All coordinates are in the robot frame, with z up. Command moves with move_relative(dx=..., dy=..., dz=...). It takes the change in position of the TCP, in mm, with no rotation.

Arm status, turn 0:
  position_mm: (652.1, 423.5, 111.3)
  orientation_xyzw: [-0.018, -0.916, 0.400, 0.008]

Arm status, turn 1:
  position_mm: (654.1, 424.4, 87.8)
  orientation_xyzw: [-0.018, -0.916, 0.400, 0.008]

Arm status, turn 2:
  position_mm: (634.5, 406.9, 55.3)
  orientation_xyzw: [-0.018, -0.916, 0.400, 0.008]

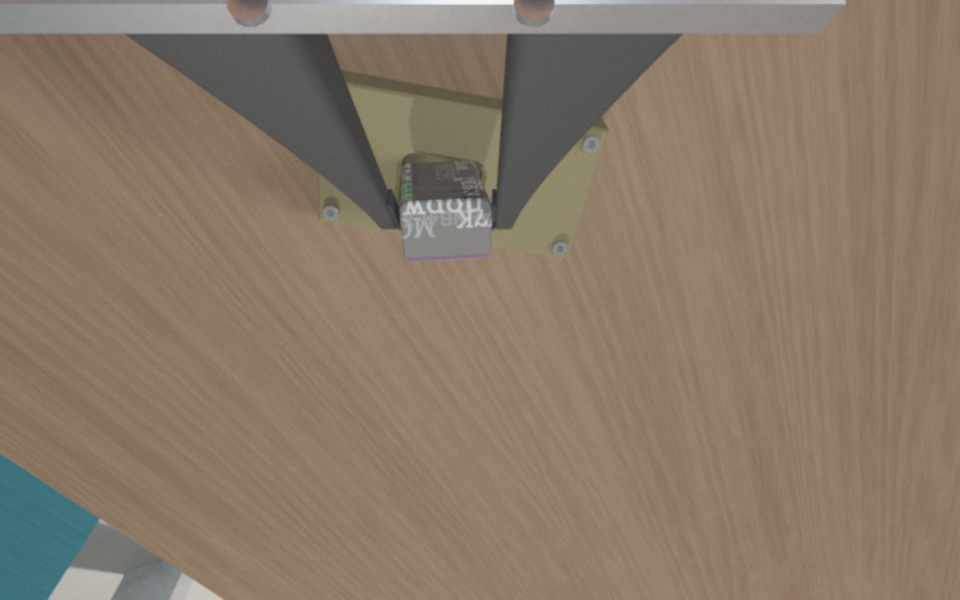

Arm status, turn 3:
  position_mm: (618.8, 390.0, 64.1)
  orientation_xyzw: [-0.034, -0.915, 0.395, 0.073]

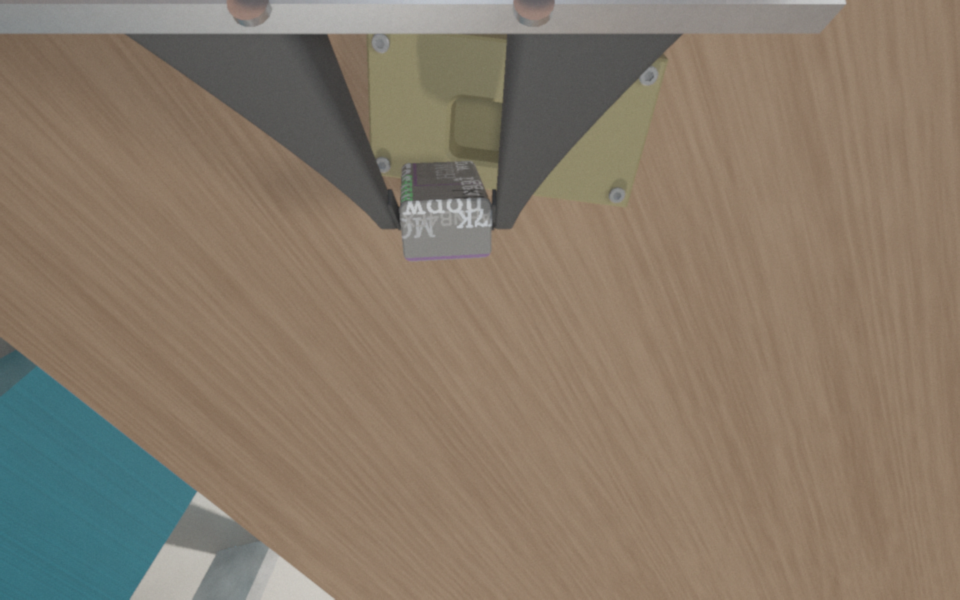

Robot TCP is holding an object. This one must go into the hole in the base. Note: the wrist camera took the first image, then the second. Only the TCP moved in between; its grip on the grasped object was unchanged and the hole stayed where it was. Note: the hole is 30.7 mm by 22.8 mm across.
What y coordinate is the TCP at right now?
390.0 mm

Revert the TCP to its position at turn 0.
move_relative(dx=33.3, dy=33.5, dz=47.2)
